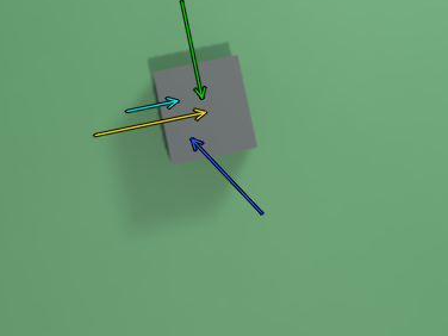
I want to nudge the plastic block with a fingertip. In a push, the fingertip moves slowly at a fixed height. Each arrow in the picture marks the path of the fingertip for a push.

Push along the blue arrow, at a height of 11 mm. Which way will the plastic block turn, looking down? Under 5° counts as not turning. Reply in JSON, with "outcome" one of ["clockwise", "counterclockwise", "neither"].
{"outcome": "clockwise"}
